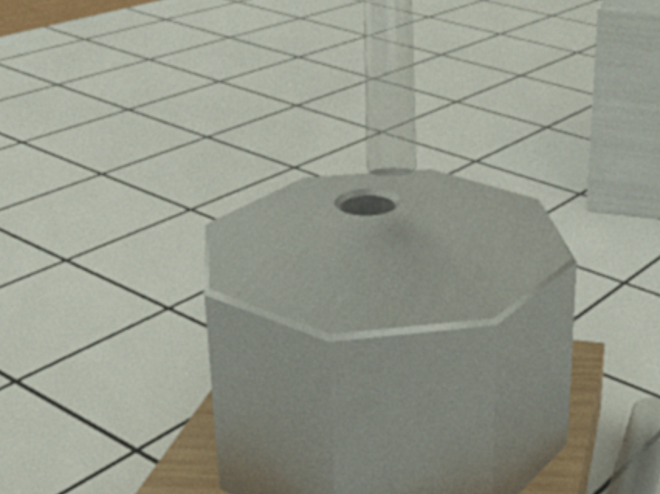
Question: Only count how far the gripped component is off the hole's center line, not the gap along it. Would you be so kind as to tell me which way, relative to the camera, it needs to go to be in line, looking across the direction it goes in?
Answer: Away from the camera

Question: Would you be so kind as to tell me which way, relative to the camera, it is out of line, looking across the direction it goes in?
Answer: Toward the camera

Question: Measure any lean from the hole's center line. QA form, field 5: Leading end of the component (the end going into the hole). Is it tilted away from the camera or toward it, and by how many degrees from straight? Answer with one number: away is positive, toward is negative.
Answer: -34°

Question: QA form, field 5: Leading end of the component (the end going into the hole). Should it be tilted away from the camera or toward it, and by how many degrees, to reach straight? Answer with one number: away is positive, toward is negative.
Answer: 34°

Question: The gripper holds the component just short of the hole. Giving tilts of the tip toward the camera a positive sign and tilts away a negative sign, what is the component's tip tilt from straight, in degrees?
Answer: +34°

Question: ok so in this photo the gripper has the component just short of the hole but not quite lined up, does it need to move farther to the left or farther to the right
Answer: farther to the left
